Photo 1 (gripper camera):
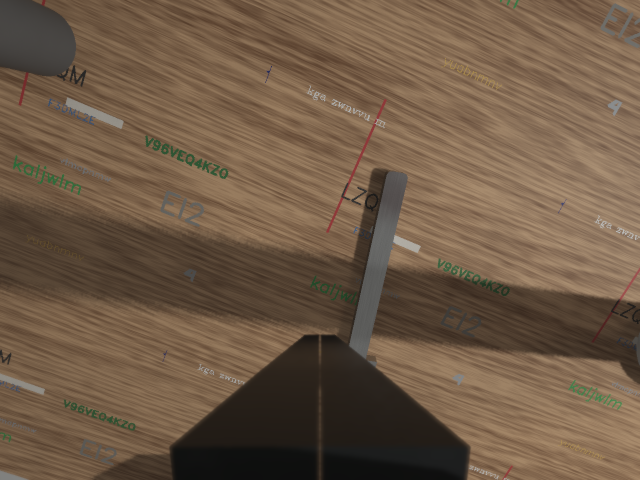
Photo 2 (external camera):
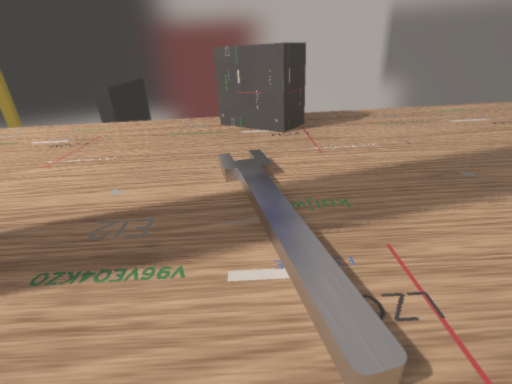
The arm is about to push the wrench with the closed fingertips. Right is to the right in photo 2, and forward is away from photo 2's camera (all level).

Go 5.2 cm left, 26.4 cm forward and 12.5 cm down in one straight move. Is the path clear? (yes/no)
no
